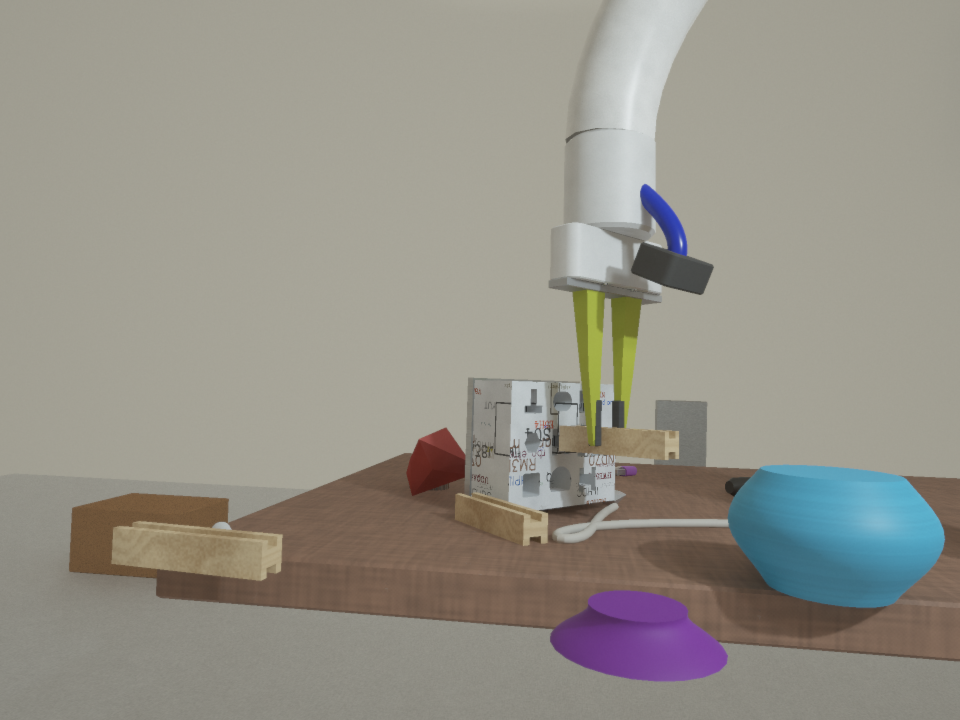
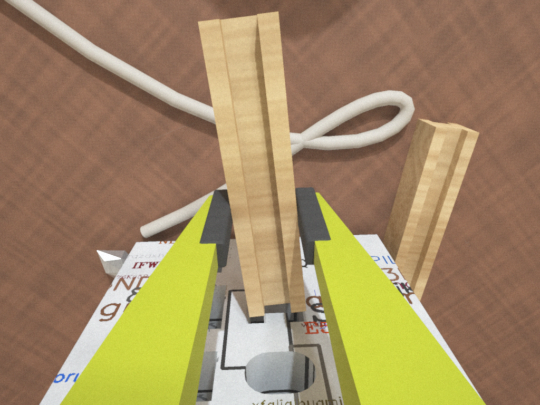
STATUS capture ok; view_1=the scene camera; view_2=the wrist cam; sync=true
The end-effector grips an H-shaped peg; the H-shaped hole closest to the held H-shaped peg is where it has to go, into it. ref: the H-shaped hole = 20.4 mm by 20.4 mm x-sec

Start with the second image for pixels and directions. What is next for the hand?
Swing the H-shaped peg's rear end 5.5° right, pivoting on its tip. Shift the H-shaped peg 0.7 mm left and 3.6 mm to the far side. Then slide it straight in.
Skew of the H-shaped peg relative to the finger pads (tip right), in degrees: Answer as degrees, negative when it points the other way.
5.6
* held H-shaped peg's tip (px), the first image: (566, 437)
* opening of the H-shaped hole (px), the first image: (561, 441)
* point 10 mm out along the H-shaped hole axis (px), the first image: (570, 442)
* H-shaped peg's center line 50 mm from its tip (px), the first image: (619, 441)
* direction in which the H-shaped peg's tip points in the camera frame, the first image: [-0.71, 0.02, 0.70]
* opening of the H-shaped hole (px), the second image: (275, 303)
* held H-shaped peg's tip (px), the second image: (276, 295)
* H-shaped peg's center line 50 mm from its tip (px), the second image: (260, 169)
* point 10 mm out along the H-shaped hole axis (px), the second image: (274, 281)
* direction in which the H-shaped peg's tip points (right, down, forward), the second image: [0.11, 0.90, 0.41]
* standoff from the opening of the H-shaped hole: 6.2 mm
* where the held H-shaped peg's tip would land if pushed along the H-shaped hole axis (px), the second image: (276, 309)
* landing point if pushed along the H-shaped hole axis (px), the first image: (561, 437)
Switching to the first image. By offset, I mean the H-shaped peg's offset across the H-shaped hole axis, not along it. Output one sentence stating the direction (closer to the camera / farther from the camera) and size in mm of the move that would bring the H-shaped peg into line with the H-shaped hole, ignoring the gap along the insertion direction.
Move it 0.9 mm farther from the camera.
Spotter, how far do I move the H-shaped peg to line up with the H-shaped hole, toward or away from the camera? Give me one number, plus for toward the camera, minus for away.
-0.9 mm
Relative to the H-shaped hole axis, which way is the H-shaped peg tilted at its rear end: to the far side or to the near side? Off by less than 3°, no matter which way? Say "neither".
far side
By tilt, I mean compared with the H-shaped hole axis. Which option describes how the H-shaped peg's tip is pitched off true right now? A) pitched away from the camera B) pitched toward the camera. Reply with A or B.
B
